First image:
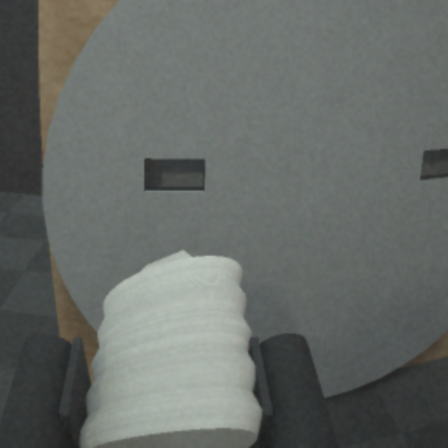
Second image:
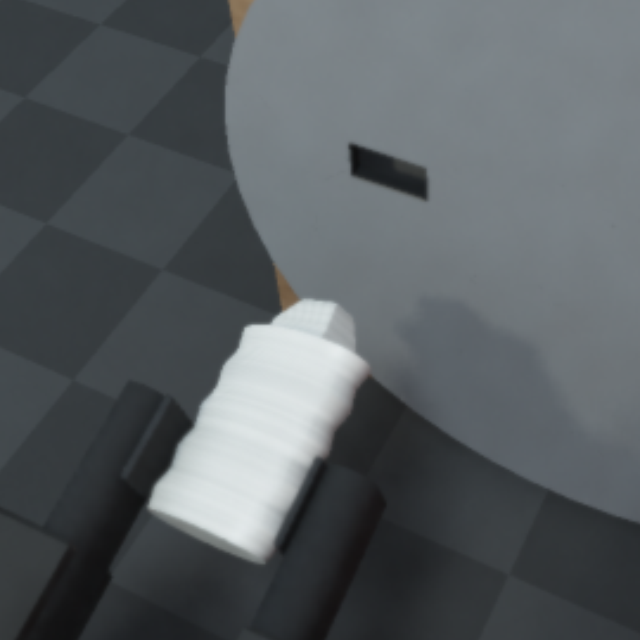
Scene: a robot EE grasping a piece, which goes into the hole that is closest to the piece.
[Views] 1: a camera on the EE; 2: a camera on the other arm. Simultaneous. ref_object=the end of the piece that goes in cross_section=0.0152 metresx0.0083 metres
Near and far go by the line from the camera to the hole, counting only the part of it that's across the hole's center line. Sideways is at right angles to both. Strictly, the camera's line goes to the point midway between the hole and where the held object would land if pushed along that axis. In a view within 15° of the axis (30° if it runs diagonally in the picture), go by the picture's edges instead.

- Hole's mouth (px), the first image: [174, 175]
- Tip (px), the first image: [170, 264]
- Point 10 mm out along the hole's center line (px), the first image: [174, 187]
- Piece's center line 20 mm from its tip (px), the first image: [168, 334]
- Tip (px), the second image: [328, 308]
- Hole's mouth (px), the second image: [388, 172]
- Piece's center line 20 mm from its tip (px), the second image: [276, 403]
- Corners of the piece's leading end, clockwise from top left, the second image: [303, 299], [336, 303], [353, 318], [320, 313]
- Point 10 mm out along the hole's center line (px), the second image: [363, 208]
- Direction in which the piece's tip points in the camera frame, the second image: [0.43, -0.81, 0.39]
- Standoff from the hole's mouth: 24.1 mm
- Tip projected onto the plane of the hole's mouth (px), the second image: [387, 219]
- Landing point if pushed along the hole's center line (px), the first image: [171, 222]
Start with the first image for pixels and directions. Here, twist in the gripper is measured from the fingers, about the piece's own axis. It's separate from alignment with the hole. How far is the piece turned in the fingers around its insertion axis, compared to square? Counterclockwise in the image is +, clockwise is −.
31°
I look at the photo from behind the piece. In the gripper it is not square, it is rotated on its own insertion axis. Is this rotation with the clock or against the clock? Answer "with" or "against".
against
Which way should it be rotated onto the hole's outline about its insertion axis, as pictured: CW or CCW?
CW
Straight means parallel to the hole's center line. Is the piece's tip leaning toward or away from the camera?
It's leaning toward the camera.
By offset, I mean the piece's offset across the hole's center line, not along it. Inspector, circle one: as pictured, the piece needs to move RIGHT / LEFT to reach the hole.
Right
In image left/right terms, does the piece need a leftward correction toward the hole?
No
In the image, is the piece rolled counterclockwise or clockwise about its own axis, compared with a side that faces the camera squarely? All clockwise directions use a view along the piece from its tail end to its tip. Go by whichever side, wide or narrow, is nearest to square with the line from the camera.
Counterclockwise
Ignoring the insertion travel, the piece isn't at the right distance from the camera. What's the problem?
It's too far from the camera.
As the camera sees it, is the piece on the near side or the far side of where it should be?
the far side
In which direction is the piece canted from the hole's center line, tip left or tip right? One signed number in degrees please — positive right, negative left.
1
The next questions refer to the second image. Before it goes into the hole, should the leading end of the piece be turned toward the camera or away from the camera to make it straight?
away
